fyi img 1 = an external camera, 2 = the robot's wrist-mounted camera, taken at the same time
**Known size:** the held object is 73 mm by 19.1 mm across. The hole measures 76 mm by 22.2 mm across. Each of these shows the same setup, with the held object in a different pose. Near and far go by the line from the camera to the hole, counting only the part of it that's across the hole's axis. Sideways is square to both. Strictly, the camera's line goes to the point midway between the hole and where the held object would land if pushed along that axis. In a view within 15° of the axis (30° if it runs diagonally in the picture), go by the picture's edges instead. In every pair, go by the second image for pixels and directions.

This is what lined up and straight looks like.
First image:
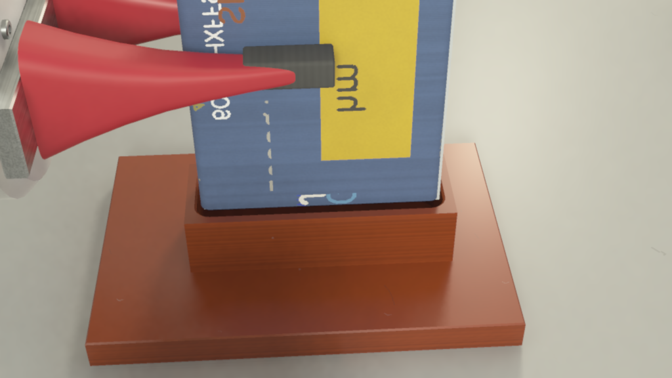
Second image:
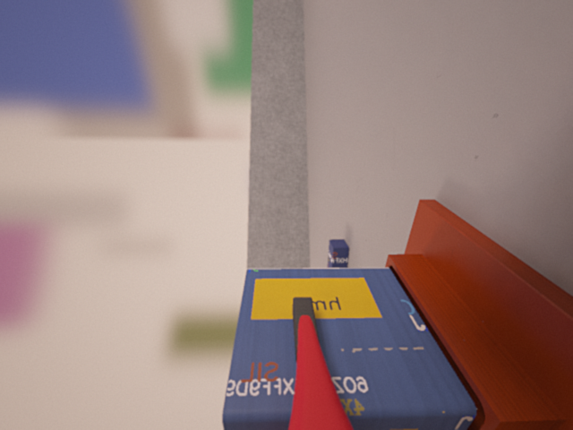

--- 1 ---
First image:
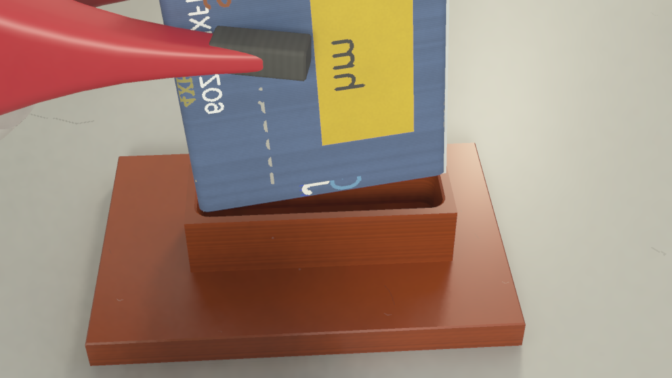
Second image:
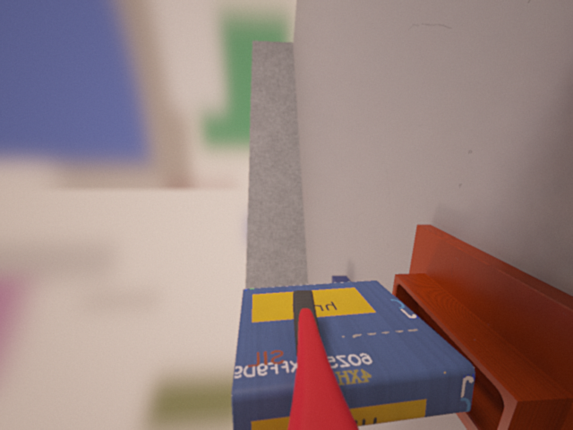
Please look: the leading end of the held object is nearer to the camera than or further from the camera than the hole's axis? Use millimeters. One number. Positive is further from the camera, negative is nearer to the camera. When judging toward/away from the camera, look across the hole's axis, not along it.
-5.9

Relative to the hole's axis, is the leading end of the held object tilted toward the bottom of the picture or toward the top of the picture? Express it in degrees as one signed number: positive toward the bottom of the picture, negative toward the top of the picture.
-2.5

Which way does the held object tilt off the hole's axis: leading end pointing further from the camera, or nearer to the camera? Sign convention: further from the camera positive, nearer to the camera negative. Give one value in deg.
2.0

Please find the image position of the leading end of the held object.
[409, 327]

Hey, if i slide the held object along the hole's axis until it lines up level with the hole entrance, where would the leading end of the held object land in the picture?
[434, 326]

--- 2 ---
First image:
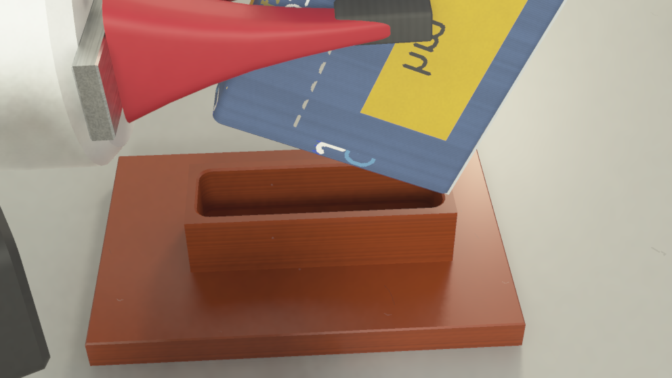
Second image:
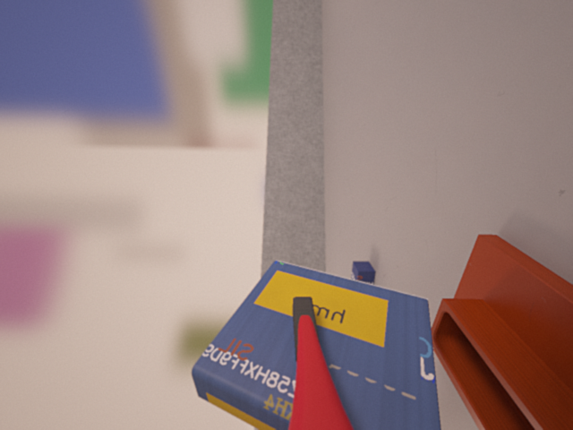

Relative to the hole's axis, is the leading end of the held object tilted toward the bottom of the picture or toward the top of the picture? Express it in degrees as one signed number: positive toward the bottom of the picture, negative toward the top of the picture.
18.9

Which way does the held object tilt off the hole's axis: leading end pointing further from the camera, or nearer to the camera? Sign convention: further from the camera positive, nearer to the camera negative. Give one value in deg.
-12.8

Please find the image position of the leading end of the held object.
[428, 381]

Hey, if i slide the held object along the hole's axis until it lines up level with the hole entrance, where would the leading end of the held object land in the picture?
[491, 382]

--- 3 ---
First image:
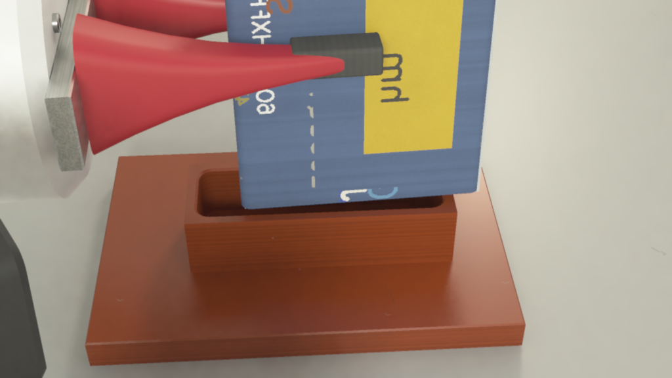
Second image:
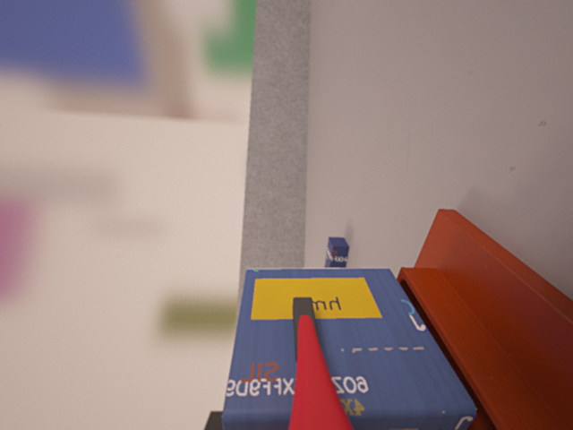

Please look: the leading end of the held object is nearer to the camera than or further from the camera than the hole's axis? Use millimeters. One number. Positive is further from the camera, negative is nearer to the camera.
6.1

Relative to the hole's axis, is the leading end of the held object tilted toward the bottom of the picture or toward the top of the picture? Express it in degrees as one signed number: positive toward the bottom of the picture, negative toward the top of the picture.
-1.7

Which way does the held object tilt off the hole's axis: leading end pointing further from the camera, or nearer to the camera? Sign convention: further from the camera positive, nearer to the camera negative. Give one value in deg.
-2.4

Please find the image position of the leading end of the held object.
[415, 332]

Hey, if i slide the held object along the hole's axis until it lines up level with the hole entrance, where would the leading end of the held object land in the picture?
[419, 332]

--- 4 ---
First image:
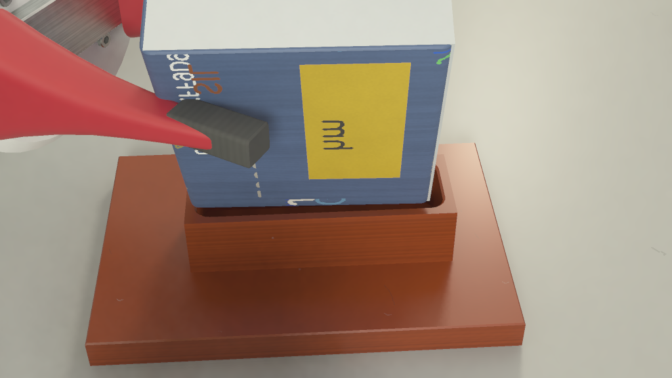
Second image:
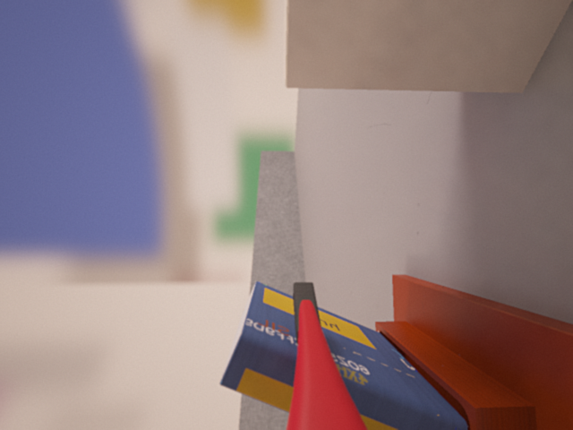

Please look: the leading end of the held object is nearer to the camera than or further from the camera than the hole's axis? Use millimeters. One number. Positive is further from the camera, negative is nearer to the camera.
-3.0

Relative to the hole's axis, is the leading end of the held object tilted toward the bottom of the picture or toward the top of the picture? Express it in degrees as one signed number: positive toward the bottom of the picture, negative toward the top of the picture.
19.0

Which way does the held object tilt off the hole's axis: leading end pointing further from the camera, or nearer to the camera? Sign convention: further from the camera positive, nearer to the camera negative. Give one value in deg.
13.8

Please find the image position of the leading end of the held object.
[402, 382]

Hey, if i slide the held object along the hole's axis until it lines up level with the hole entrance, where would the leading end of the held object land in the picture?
[412, 382]

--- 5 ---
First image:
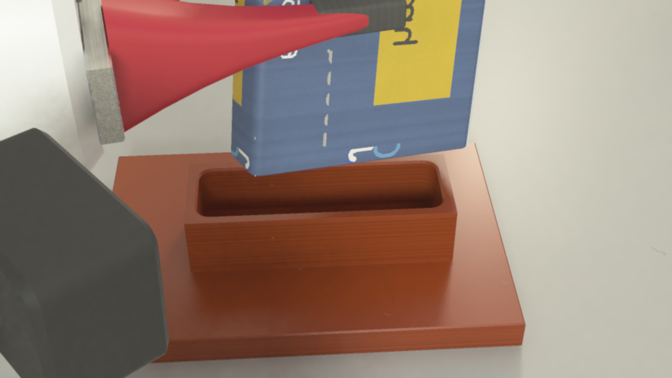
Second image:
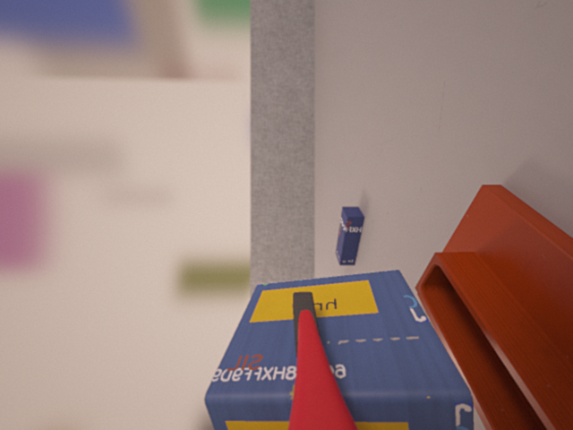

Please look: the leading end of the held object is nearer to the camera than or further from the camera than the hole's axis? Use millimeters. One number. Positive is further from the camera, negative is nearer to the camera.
3.4

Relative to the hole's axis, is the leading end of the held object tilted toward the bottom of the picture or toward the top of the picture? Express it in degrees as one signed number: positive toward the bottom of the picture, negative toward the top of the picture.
-1.6

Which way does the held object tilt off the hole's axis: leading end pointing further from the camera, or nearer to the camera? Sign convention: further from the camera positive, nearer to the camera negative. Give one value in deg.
-16.1

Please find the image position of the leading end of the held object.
[425, 329]

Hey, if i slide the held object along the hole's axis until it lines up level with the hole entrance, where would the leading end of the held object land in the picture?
[459, 328]
